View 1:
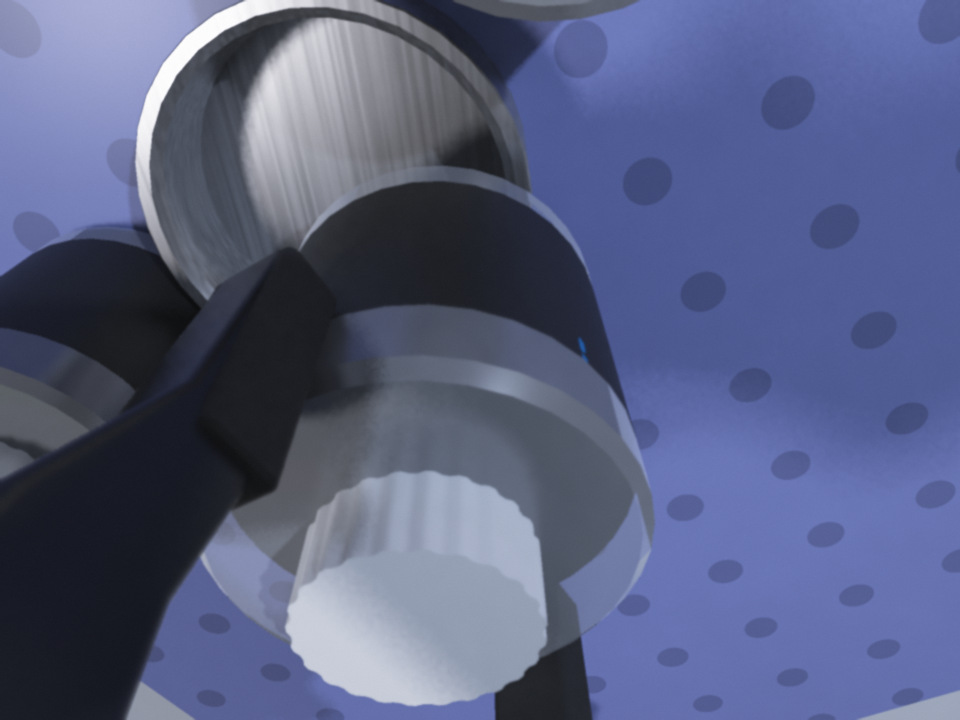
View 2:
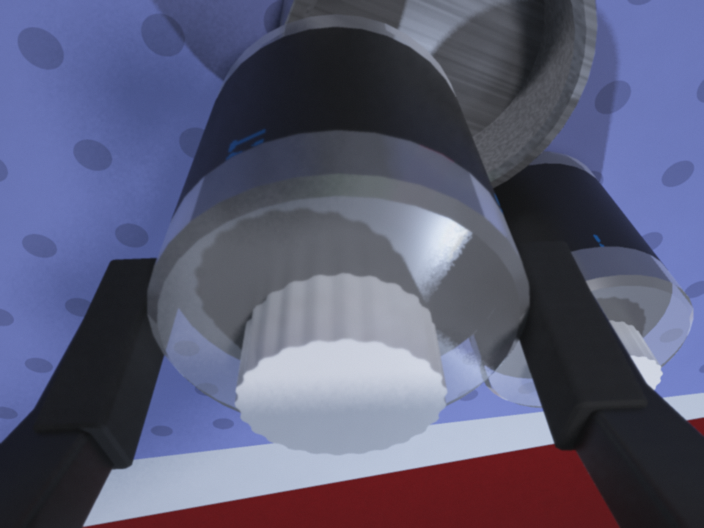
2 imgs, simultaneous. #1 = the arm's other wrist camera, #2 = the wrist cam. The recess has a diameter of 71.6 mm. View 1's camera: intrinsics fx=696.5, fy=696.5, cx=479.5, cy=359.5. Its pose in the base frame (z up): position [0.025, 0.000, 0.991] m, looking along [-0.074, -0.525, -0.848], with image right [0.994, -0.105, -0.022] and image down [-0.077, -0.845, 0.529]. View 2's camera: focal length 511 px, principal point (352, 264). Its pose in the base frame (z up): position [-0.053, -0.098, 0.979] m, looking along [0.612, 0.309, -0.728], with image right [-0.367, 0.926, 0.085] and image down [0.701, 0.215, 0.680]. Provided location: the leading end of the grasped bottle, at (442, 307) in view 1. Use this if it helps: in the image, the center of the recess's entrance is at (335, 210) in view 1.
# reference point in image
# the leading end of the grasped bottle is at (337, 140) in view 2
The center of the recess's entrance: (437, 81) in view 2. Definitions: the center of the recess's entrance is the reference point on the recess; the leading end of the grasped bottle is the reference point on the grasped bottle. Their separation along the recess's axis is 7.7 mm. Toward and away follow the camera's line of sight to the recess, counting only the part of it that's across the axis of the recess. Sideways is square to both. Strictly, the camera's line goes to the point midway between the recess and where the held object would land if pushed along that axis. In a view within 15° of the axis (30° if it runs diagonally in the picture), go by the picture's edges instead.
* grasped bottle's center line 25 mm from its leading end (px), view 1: (436, 377)
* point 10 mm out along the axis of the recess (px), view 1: (325, 227)
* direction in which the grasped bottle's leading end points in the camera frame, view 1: [-0.01, -0.57, 0.82]
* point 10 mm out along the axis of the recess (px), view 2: (445, 99)
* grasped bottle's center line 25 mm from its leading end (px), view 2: (338, 196)
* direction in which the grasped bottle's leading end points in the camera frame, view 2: [-0.03, -0.68, 0.73]
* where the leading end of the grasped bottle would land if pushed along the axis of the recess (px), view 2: (335, 125)
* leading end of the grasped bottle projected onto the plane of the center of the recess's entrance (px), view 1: (444, 290)

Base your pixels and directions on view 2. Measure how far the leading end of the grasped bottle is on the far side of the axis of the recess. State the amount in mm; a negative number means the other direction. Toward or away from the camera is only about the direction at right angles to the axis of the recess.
2

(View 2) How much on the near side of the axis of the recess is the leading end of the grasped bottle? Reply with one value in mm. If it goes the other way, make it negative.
-2

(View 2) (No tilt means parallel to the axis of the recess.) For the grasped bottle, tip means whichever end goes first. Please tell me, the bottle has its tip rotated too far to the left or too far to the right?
Too far to the right.

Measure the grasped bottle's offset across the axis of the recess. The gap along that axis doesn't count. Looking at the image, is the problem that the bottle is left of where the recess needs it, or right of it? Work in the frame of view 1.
It's right of it.

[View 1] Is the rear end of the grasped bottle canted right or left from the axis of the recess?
right

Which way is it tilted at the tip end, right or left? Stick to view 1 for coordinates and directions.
left
